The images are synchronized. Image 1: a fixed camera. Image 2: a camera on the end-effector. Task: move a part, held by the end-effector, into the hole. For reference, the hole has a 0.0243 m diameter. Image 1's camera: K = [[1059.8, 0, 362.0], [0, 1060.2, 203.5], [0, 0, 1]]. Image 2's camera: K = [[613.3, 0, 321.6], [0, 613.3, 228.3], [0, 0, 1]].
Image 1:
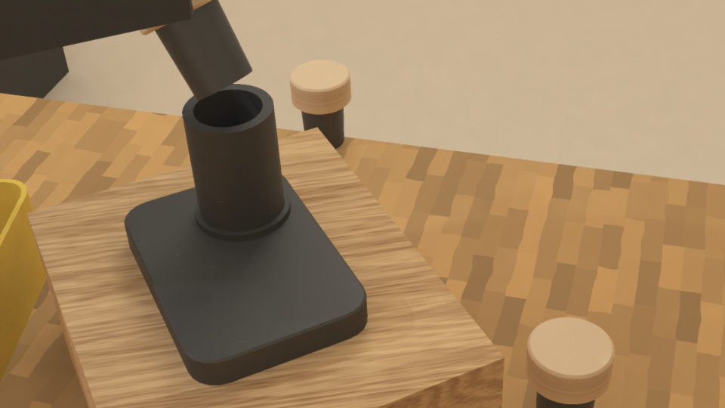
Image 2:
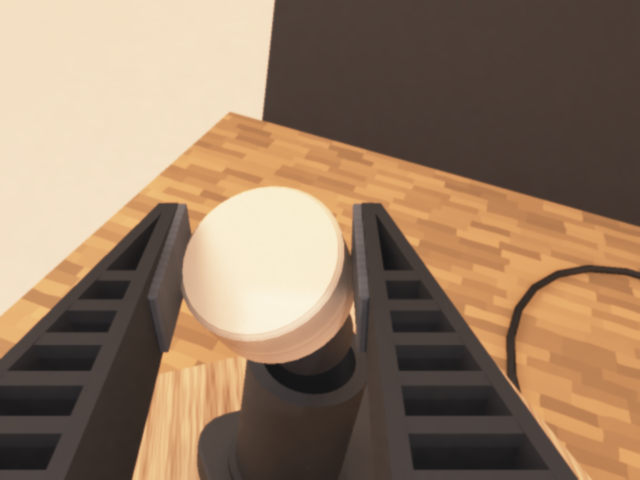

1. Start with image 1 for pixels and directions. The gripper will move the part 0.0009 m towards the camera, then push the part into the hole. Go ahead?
Not yet. Swing the part's top 21° right and 26° towards the camera, pivoting on its tip. Then make that move, and slide it straight in.
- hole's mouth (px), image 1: (227, 107)
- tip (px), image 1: (224, 85)
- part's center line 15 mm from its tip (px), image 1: (203, 46)
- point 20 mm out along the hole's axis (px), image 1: (220, 57)
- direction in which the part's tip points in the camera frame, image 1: [0.46, 0.86, 0.23]
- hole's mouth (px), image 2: (309, 356)
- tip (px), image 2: (310, 332)
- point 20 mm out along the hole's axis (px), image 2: (321, 298)
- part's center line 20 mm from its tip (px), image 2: (289, 301)
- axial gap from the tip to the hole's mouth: 0.0087 m
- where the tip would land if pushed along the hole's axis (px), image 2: (305, 355)
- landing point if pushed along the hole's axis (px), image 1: (228, 106)
